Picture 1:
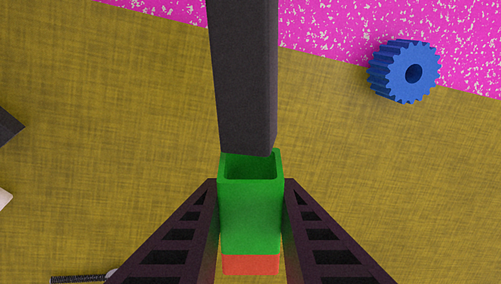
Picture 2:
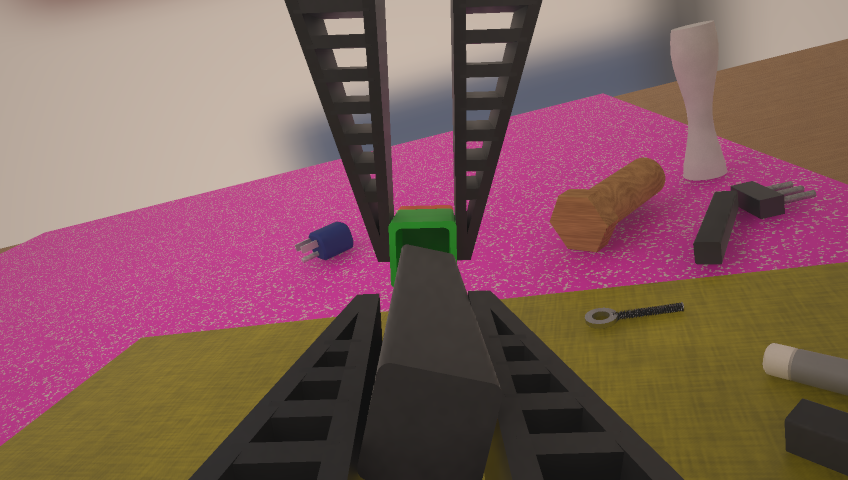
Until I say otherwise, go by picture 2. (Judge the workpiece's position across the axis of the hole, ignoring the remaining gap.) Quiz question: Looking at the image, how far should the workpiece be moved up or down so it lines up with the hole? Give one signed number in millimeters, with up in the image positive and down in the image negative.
+4.3 mm

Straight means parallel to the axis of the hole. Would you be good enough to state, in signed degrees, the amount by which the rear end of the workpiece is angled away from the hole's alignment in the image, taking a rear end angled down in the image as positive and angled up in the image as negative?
-2.0°

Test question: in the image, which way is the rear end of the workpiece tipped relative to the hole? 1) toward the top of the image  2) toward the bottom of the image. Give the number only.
1

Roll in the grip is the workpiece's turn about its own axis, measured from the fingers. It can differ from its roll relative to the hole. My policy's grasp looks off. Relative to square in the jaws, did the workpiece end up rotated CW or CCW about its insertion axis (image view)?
CW

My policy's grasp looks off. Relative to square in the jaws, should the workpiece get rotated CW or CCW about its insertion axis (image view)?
CCW

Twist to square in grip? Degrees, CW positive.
-13.7°

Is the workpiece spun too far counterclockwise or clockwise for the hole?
Clockwise

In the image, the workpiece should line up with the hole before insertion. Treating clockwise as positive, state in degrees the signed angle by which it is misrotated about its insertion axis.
+13.7°

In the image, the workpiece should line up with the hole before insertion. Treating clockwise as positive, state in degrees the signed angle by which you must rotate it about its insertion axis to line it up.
-13.7°

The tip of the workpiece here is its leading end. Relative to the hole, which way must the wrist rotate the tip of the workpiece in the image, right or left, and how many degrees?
Right, 2.0 degrees
